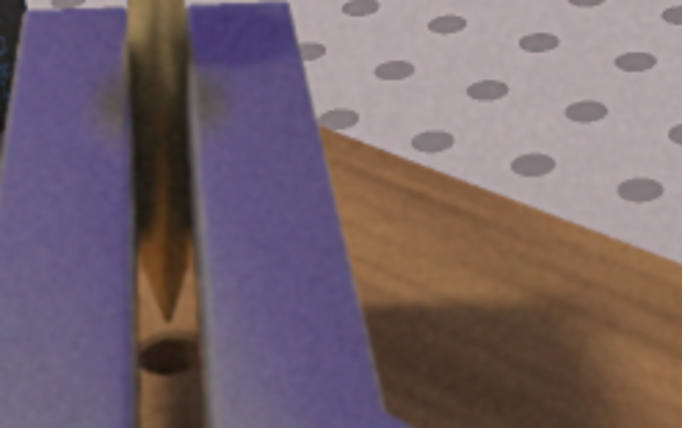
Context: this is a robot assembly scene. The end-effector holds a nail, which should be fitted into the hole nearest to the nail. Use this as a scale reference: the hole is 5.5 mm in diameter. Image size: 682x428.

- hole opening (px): (170,352)
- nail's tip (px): (167,320)
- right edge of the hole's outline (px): (202,347)
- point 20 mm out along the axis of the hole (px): (136,150)
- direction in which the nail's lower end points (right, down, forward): [0.03, 0.86, 0.51]
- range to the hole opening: 18.3 cm
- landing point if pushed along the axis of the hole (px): (173,352)

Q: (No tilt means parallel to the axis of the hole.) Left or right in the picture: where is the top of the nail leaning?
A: Right

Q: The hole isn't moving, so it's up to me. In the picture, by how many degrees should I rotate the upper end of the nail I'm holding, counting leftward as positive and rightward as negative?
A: 6°

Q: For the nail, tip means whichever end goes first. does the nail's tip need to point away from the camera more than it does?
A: no

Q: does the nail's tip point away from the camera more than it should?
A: yes
